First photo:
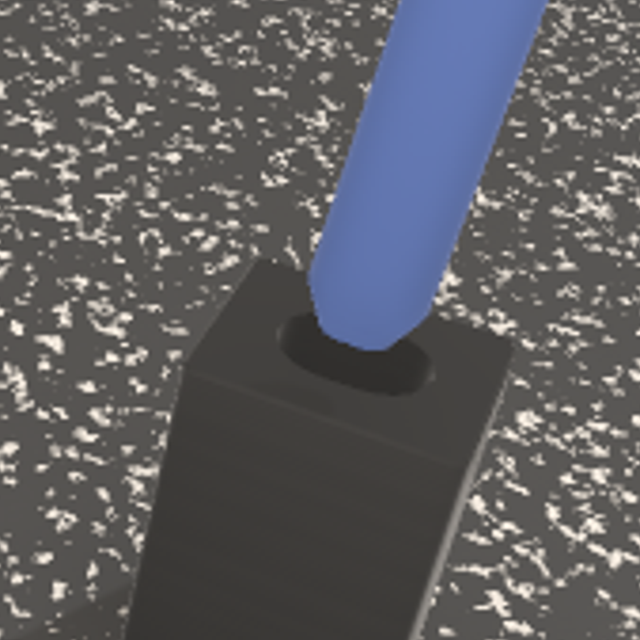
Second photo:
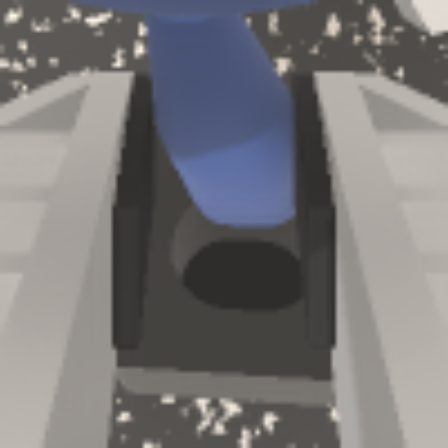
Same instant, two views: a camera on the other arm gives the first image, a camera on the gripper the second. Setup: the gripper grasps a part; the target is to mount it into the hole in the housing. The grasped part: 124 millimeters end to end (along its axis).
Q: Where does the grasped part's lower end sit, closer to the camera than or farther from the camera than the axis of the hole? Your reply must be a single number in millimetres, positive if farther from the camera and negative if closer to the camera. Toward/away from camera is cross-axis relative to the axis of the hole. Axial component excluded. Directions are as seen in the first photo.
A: -4.8

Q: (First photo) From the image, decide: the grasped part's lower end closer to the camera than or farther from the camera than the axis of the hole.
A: Closer

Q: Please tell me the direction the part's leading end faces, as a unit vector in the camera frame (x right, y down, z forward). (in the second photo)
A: [0.06, 0.31, 0.95]

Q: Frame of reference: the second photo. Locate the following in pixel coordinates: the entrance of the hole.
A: x=247, y=250

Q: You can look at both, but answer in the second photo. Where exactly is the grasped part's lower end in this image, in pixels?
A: x=250, y=190

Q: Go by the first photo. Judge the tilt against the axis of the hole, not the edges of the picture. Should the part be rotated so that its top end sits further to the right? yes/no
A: no

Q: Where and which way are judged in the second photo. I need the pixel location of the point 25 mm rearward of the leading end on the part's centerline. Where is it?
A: x=236, y=148

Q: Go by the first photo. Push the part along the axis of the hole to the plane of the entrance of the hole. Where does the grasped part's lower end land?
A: x=341, y=379

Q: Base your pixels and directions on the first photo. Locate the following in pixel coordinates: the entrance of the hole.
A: x=354, y=352

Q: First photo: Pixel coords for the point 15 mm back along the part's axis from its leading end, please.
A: x=408, y=179

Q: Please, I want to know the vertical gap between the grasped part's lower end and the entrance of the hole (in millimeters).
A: 4.9

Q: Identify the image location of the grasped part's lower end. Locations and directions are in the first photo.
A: x=354, y=331

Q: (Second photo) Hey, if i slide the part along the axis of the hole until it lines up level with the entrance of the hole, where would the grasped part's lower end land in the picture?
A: x=250, y=198

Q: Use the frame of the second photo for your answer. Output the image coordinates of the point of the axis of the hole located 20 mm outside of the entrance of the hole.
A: x=249, y=220
